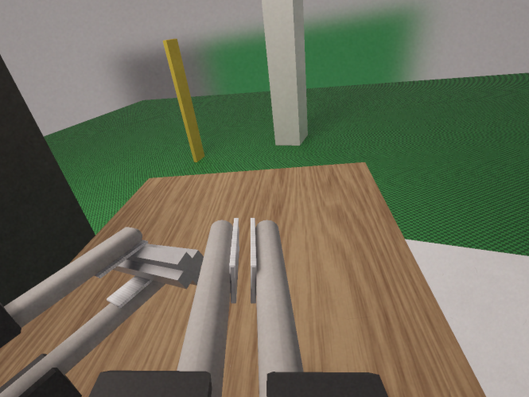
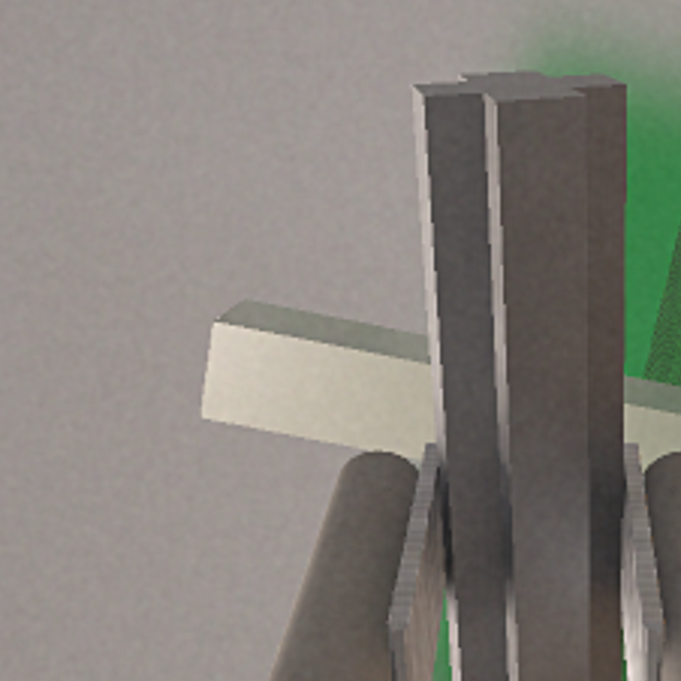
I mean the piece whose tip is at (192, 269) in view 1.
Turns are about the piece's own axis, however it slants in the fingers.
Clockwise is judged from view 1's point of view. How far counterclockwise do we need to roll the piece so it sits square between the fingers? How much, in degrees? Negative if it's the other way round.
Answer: -14
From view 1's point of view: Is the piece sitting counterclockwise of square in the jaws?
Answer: Yes
